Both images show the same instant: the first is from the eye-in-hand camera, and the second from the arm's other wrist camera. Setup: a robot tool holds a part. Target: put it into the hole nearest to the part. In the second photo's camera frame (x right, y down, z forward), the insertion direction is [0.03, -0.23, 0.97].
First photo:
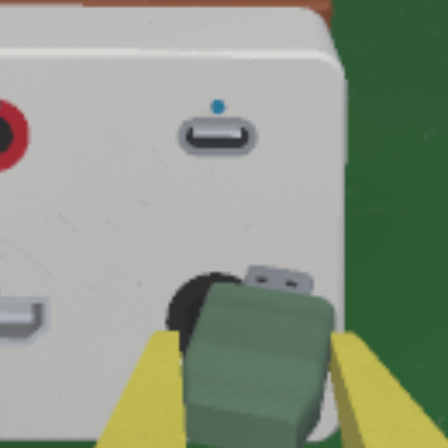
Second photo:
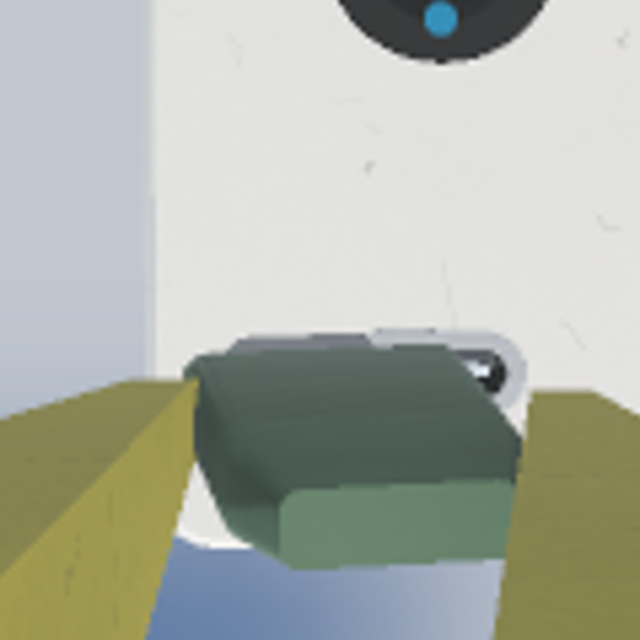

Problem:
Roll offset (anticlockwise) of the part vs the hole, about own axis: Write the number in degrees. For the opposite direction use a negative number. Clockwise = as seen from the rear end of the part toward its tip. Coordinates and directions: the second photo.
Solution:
0

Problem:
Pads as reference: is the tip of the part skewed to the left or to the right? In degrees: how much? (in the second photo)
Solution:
15° left

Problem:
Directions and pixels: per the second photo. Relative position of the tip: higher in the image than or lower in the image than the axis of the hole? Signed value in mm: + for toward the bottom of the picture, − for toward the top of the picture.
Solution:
-6.7

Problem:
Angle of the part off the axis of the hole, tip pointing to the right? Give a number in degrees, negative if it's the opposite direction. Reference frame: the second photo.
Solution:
-15

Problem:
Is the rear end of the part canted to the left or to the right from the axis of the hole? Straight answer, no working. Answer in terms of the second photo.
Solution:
Right

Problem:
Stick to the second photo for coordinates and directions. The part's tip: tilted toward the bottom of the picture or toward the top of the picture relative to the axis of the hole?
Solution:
Up
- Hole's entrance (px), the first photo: (217, 136)
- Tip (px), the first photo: (280, 277)
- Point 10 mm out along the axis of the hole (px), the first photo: (222, 172)
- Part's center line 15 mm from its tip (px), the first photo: (260, 350)
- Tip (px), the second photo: (299, 355)
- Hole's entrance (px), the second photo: (435, 372)
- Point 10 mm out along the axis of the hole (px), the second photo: (427, 415)
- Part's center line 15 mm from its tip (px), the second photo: (348, 437)
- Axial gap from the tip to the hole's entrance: 22.4 mm
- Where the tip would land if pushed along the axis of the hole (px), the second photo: (332, 265)
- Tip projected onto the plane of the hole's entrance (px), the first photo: (262, 183)

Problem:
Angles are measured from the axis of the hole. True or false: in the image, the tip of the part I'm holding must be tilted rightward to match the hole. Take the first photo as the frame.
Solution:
False

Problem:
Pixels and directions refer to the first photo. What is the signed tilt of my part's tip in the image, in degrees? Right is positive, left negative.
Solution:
14°

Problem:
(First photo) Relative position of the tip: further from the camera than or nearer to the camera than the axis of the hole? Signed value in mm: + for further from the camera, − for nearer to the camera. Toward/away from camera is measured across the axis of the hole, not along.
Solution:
+7.6

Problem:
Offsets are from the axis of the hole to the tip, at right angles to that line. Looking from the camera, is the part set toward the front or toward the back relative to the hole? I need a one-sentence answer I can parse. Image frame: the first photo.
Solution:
It is set toward the back.
